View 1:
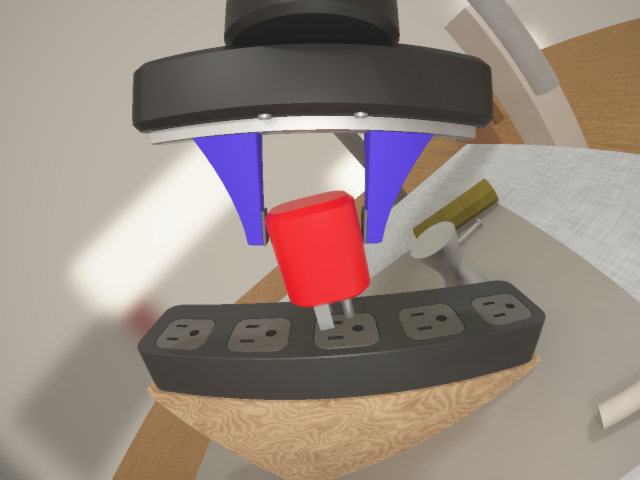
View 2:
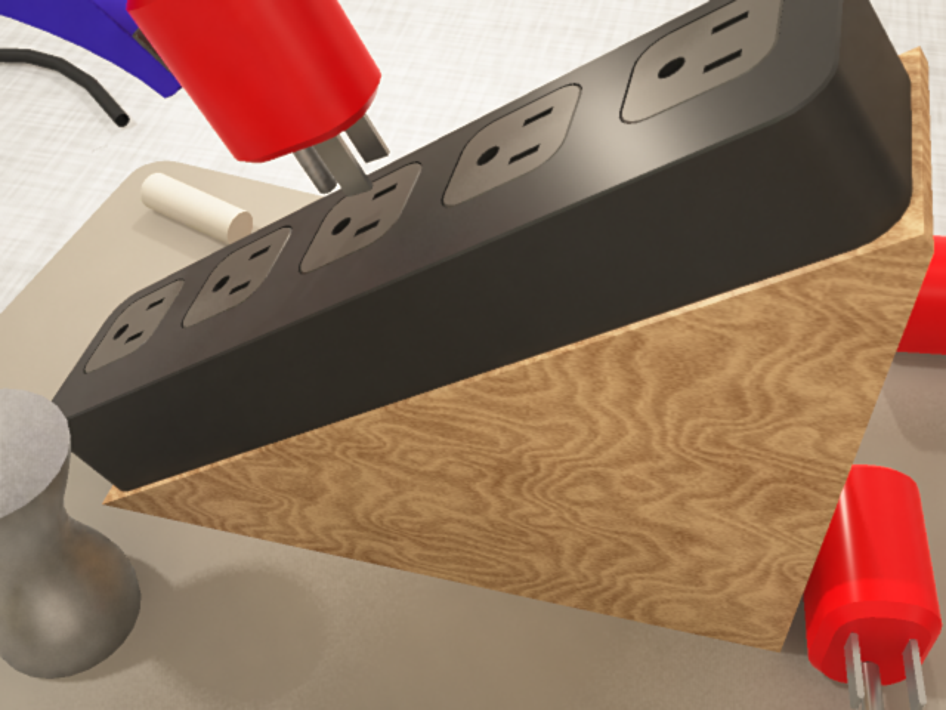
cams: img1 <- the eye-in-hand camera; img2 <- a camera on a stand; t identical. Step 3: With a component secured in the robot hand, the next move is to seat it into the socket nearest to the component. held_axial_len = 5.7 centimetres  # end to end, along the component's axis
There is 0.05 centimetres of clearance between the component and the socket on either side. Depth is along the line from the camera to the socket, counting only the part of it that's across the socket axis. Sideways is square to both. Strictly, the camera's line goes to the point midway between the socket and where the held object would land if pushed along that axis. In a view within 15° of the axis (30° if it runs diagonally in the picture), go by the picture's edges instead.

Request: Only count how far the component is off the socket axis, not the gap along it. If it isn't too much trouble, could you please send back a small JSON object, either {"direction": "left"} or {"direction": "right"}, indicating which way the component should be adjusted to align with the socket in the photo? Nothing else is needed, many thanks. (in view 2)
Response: {"direction": "left"}
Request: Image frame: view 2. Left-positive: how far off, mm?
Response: -4 mm
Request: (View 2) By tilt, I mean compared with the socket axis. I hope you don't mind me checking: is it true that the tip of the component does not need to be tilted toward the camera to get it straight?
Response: No
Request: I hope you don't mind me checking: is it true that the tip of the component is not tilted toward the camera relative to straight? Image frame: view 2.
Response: Yes
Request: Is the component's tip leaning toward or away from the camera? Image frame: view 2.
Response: It's leaning away from the camera.
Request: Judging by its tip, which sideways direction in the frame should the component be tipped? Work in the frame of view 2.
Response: Right
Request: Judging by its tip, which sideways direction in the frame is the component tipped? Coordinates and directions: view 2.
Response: Left
